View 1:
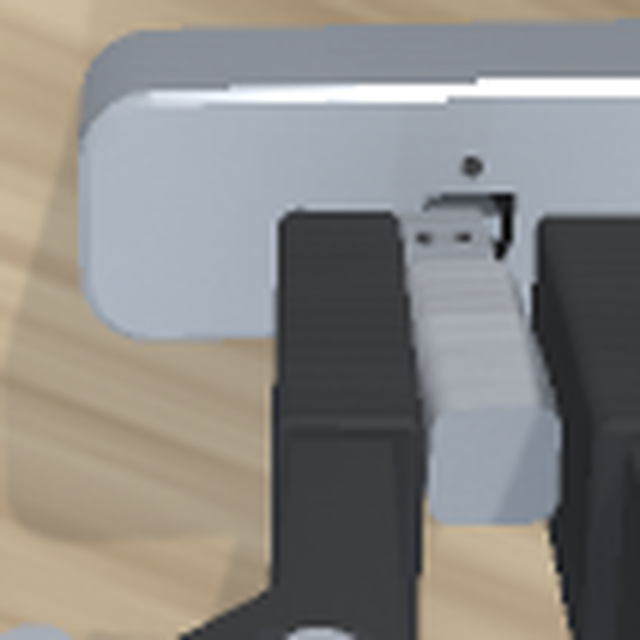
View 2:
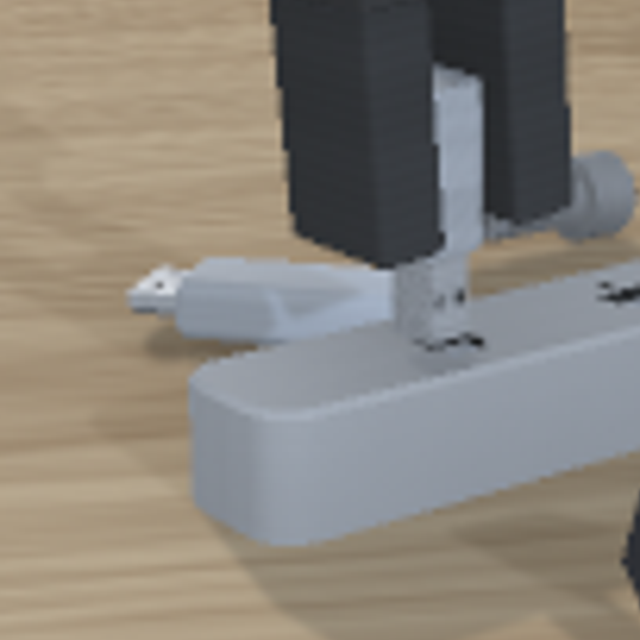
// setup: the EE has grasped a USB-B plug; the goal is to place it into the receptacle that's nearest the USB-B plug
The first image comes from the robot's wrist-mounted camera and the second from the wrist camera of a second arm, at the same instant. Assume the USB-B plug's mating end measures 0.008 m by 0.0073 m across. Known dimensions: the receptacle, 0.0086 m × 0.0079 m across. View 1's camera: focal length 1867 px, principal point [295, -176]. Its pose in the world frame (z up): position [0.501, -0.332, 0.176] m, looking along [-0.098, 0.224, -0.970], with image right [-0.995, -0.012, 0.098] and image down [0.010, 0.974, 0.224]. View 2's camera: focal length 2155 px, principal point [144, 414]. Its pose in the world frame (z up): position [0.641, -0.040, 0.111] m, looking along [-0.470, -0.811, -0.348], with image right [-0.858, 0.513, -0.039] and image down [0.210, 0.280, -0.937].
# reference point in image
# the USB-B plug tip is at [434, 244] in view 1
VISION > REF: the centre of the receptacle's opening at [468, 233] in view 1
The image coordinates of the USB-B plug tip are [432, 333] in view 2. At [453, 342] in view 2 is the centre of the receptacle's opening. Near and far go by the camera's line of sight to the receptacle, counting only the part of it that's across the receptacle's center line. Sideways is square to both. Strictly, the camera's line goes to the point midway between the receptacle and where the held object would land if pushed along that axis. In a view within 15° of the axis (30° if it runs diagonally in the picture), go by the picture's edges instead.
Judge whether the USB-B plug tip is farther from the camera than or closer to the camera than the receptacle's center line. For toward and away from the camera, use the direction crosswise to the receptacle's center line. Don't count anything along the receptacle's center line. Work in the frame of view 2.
closer

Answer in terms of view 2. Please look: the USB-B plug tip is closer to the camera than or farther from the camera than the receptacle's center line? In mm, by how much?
2.3 mm closer

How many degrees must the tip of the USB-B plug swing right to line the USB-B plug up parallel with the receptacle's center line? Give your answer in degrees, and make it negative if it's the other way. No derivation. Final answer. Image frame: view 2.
0

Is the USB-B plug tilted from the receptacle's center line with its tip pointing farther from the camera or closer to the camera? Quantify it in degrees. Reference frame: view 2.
3° farther

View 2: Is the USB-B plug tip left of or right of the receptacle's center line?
left

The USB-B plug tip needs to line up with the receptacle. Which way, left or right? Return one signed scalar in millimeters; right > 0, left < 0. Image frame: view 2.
2.8
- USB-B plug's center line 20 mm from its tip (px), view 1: [466, 361]
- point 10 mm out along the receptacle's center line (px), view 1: [490, 282]
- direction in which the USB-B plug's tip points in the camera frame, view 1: [-0.06, -0.26, 0.96]
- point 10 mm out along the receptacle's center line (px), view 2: [454, 271]
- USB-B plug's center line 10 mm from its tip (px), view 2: [432, 261]
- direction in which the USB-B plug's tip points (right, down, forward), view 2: [0.05, 0.92, 0.40]
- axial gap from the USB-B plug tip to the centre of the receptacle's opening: 2.1 mm
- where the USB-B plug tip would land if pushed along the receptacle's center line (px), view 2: [431, 348]
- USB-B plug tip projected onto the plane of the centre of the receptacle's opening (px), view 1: [430, 234]

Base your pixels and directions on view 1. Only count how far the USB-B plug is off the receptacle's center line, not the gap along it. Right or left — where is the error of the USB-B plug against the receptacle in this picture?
Left

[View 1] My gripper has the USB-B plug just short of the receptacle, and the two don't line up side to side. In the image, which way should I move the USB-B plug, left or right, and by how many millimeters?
Right, 3.4 mm
